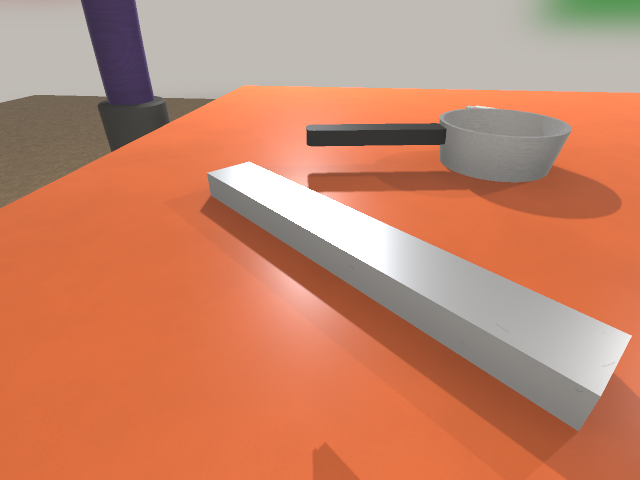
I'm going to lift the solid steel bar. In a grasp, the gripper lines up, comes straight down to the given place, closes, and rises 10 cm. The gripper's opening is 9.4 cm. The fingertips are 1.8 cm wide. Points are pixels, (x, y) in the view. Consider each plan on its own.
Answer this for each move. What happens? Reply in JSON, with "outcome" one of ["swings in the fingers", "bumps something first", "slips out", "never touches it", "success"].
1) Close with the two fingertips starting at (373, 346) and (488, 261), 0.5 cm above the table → {"outcome": "swings in the fingers"}
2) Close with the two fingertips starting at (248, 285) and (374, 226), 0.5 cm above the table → {"outcome": "success"}
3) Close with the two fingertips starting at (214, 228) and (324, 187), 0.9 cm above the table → {"outcome": "swings in the fingers"}
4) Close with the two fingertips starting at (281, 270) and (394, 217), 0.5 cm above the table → {"outcome": "success"}
